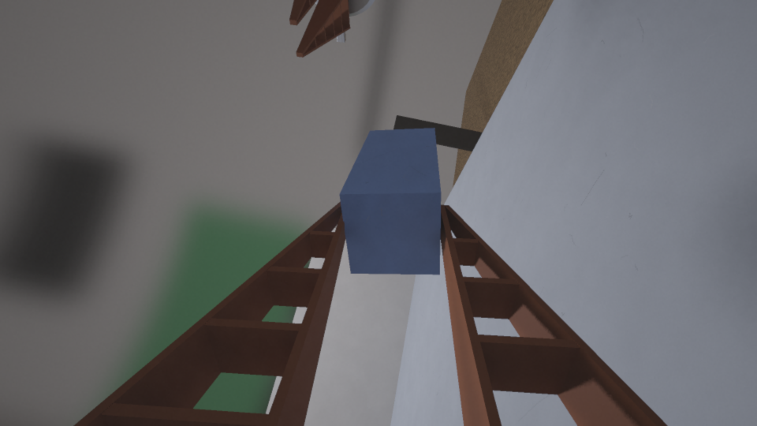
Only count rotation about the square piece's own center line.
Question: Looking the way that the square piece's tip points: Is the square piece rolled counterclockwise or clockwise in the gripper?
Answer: Counterclockwise
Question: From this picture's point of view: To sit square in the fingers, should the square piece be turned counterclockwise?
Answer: No
